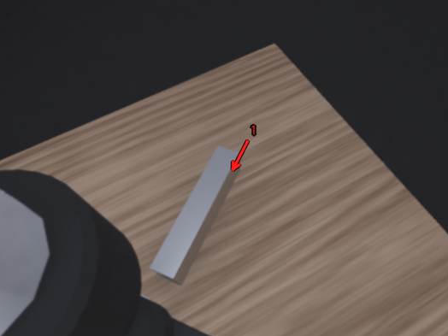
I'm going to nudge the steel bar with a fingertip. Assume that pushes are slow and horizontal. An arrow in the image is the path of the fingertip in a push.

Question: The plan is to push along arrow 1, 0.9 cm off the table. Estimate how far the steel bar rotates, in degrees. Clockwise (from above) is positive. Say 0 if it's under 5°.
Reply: 0
